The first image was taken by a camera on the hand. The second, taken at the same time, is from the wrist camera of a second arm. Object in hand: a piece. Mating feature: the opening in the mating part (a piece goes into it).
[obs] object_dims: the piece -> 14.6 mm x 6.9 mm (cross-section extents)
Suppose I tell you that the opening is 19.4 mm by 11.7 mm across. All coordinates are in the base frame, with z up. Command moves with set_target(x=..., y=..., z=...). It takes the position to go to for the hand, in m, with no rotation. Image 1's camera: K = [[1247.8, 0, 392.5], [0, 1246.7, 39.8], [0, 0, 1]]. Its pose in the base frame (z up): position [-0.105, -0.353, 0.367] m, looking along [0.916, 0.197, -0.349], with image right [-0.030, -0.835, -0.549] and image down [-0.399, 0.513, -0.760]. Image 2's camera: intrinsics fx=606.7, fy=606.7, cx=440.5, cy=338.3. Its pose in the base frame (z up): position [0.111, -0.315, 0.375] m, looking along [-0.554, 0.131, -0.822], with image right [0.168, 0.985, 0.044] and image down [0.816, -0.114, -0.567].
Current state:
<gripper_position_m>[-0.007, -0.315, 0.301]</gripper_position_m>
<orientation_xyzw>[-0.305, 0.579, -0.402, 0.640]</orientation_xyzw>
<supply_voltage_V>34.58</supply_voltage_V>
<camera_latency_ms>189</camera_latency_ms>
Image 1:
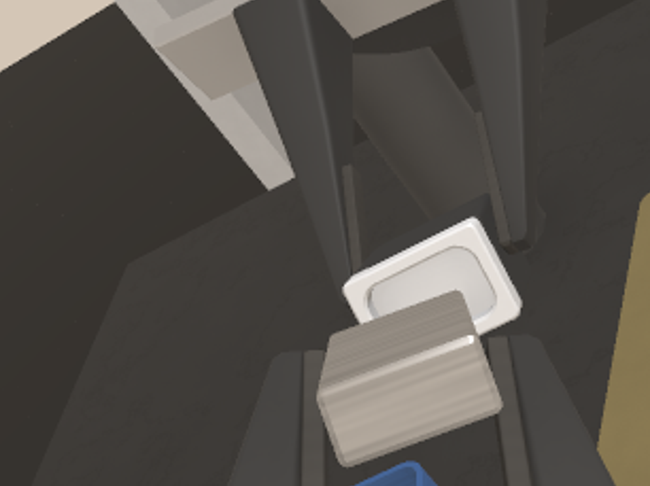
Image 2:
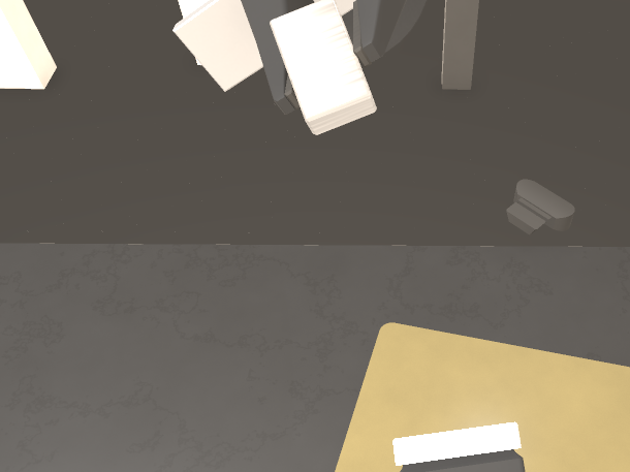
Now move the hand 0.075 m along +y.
set_target(x=-0.007, y=-0.240, z=0.301)
